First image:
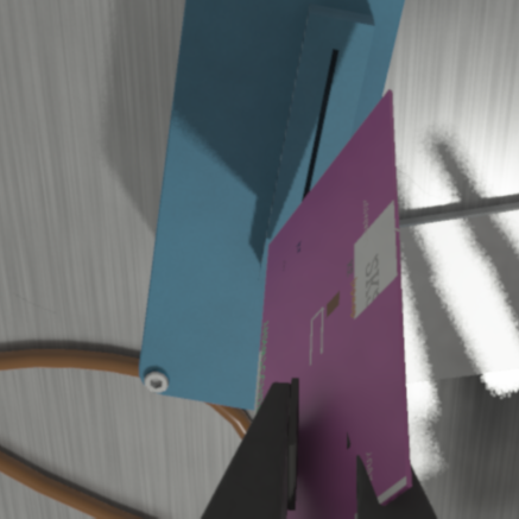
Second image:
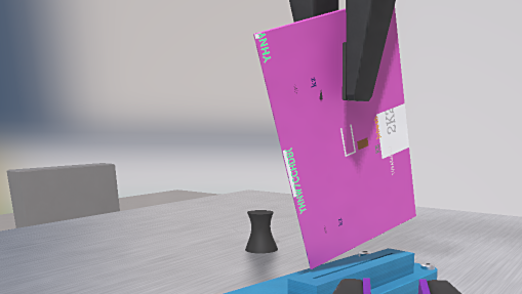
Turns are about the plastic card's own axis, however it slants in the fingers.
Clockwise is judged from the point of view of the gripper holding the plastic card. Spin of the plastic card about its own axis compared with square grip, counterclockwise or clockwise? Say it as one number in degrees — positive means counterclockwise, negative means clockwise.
-28
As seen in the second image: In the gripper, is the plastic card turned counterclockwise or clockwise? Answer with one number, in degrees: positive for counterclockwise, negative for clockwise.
-28
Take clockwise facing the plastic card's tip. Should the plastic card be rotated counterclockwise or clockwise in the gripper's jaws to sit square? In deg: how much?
clockwise, 28 degrees
